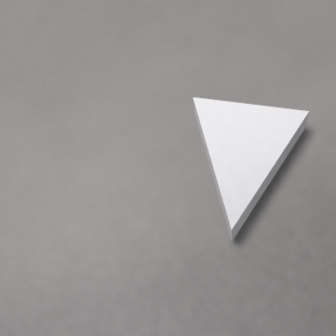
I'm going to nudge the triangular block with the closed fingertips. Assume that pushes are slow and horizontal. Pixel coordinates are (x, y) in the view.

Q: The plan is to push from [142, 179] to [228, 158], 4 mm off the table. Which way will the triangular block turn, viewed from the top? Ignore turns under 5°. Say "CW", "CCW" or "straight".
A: straight
